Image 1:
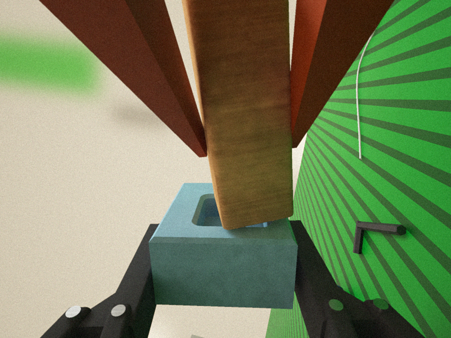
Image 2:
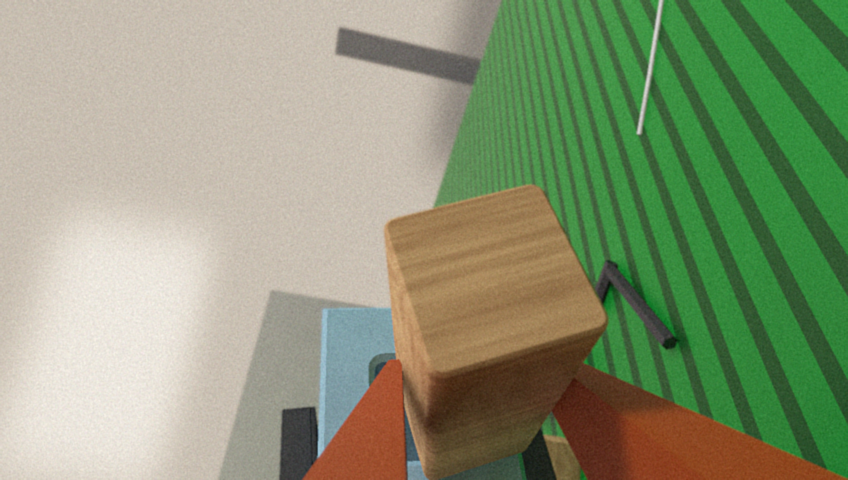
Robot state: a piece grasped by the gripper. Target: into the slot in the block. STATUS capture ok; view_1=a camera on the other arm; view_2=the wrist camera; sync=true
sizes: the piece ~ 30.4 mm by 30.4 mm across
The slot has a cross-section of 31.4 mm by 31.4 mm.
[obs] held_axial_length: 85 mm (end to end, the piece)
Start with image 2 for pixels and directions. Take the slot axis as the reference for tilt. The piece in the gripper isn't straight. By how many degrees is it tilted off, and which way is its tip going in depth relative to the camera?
10°, tip away from the camera
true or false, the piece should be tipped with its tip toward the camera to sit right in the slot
true
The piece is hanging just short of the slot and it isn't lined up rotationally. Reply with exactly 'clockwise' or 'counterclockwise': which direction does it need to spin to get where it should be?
clockwise
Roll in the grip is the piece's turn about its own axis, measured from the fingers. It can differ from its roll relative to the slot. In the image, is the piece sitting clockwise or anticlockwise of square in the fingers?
anticlockwise
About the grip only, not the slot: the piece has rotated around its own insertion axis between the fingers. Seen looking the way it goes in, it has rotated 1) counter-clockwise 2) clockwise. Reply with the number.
1
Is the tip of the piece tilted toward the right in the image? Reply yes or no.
yes
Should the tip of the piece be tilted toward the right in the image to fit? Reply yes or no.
no
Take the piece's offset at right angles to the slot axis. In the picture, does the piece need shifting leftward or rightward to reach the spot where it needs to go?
It needs shifting leftward.
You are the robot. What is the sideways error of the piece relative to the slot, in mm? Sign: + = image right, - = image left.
+9.7 mm
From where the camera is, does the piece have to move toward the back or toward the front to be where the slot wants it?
back
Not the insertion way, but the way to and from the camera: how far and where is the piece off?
1.4 mm too close to the camera
